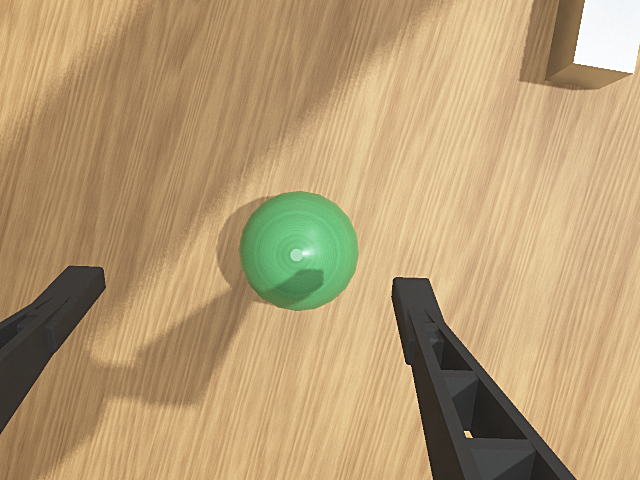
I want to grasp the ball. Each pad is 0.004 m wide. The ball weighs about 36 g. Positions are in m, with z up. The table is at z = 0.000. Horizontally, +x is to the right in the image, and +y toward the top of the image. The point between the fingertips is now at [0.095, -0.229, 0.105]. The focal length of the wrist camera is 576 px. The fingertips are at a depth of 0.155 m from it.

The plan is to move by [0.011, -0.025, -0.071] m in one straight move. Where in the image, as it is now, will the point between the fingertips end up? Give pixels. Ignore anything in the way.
[299, 324]

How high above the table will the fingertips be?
0.034 m

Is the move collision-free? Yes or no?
Yes

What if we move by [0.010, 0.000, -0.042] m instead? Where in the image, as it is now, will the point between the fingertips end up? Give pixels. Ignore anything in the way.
[293, 268]

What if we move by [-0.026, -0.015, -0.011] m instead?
[165, 330]

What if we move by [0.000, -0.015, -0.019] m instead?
[256, 323]

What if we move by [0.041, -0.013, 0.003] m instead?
[404, 332]
